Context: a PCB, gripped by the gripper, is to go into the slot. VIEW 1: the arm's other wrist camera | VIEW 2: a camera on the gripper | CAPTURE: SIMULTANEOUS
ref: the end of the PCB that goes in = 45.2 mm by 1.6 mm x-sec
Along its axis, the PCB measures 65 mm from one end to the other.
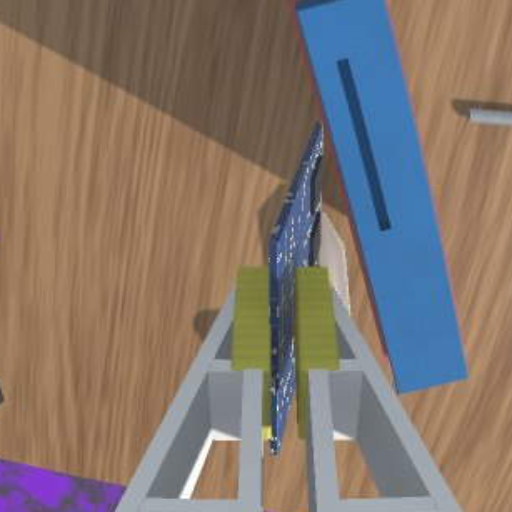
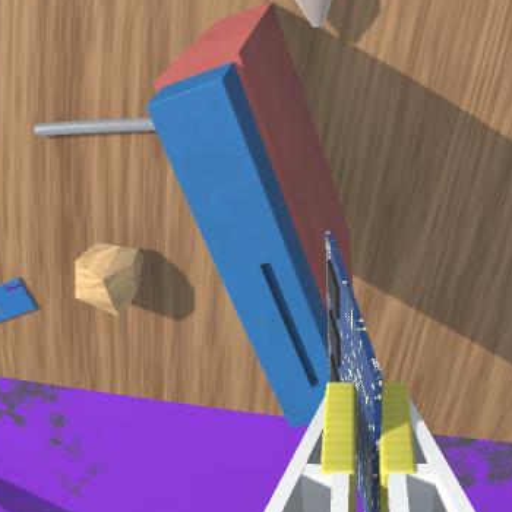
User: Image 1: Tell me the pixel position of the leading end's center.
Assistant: [318, 208]
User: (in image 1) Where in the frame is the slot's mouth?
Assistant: [365, 147]
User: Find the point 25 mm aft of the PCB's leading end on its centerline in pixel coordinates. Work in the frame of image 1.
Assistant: [304, 254]
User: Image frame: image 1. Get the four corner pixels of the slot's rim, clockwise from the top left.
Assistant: [336, 61], [347, 58], [391, 228], [380, 231]
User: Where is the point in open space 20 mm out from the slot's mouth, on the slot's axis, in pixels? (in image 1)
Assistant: [372, 173]
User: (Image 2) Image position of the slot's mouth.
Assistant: [291, 329]
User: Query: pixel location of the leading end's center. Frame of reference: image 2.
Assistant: [330, 305]
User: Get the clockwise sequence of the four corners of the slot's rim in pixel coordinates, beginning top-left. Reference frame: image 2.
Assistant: [259, 264], [269, 262], [320, 386], [311, 388]
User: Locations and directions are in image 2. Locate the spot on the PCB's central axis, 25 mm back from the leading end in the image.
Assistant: [344, 356]
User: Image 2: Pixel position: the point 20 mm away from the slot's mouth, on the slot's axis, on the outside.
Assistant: [288, 370]
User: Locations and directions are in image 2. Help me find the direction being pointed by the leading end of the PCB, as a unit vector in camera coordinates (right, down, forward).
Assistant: [-0.17, -0.56, 0.81]
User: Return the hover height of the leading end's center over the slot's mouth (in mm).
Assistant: 8.2
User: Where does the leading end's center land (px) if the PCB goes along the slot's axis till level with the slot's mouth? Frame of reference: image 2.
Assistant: [330, 289]
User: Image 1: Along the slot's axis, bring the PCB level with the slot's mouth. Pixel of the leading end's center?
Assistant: [317, 196]
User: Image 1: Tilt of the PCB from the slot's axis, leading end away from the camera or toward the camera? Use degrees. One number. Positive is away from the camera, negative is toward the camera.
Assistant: -1
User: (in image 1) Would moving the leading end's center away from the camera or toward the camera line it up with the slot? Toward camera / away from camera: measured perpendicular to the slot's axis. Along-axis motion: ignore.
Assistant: Toward
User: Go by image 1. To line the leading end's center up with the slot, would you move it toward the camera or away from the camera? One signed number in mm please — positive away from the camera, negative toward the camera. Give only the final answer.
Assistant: -11.0
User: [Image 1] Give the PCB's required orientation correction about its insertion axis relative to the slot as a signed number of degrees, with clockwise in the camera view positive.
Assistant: -16°
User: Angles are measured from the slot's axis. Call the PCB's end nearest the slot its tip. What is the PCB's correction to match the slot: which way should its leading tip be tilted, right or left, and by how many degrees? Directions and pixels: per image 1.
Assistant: Left, 8 degrees
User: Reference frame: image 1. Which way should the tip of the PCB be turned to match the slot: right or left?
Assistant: Left
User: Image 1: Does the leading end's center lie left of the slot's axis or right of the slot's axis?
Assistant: Left
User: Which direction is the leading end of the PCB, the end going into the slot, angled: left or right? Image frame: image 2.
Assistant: left
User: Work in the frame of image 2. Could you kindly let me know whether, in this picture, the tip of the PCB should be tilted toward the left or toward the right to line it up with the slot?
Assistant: The tip should be tilted toward the right.
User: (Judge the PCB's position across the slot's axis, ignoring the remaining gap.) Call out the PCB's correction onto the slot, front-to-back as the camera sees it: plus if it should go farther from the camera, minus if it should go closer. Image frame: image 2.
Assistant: +14.1 mm
